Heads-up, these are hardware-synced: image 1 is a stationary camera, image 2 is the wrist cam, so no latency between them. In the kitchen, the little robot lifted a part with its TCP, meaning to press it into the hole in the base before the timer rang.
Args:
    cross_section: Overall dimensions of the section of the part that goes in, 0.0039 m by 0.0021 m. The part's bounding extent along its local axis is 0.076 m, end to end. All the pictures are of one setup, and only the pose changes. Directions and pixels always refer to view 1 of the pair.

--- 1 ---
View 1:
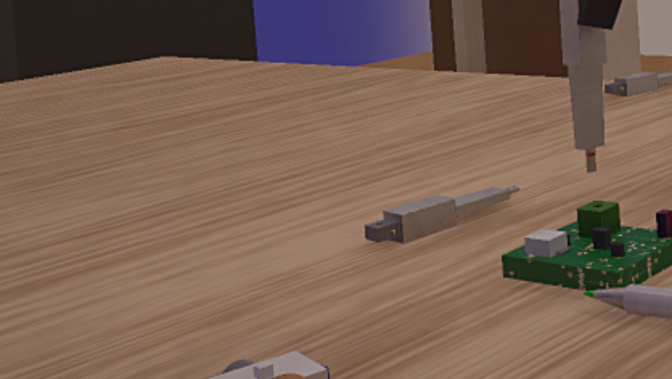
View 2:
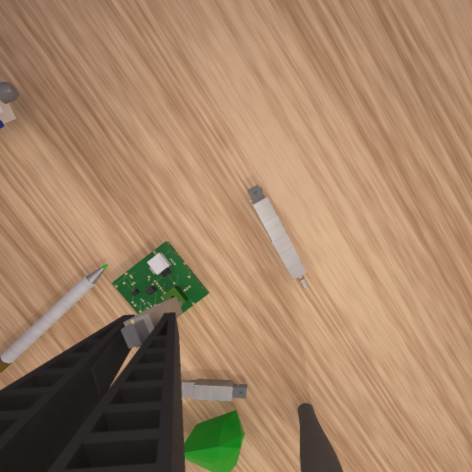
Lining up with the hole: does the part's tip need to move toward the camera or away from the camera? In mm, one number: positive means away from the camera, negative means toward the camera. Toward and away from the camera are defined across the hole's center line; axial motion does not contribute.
-6.8
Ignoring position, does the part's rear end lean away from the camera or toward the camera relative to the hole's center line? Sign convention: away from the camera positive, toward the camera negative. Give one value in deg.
0
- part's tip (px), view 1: (591, 171)
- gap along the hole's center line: 10.8 mm

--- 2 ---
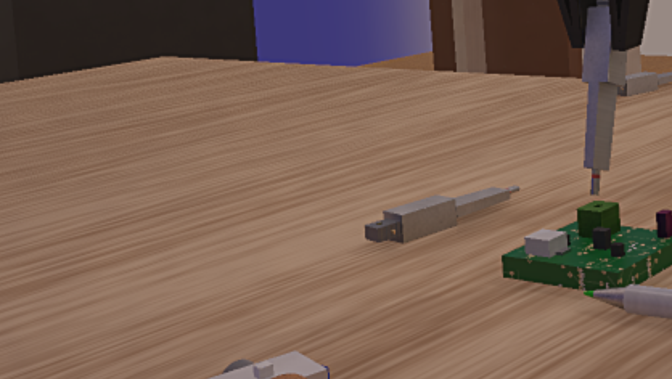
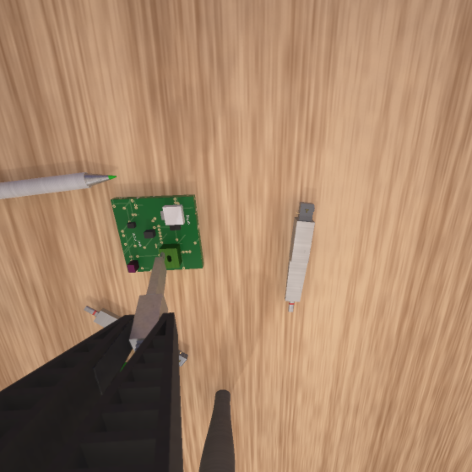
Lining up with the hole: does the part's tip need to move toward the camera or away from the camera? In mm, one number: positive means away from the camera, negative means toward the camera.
4.7
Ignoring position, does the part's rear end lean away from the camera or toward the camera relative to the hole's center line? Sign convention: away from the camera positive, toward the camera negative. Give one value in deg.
16
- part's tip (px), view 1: (594, 195)
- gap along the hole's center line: 5.1 mm

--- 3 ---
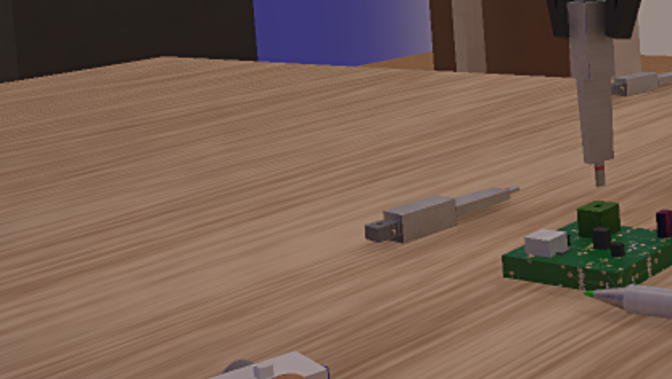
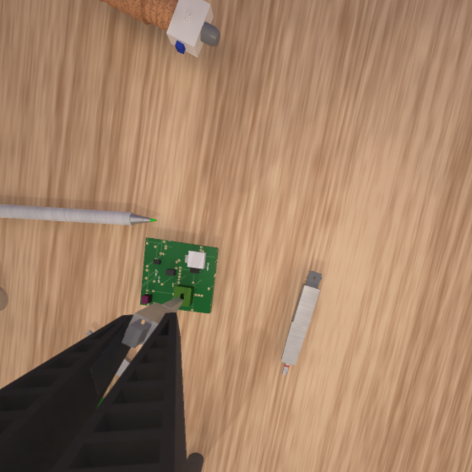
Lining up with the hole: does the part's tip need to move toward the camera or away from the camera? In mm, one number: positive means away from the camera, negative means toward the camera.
-3.1
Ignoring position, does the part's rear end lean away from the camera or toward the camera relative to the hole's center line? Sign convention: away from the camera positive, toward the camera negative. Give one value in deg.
0
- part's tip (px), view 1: (600, 185)
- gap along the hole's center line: 6.4 mm

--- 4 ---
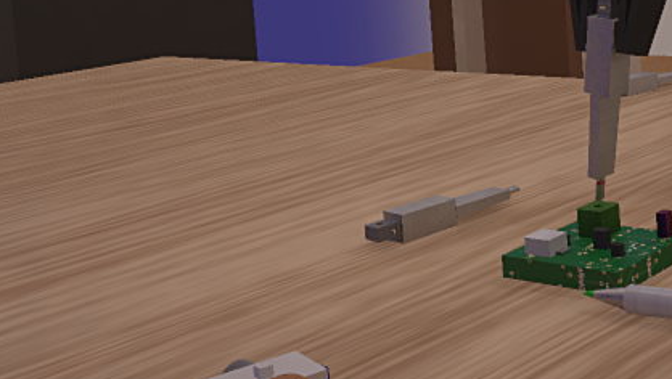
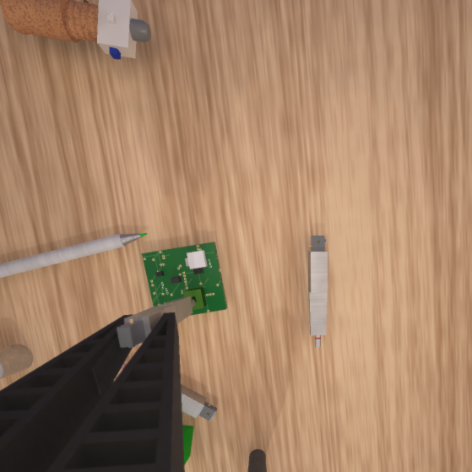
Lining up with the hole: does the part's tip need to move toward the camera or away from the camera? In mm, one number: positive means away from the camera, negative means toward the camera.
-1.0
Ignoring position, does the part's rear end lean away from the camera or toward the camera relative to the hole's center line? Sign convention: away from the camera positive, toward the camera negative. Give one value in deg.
-5
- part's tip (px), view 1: (599, 199)
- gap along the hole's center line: 2.1 mm
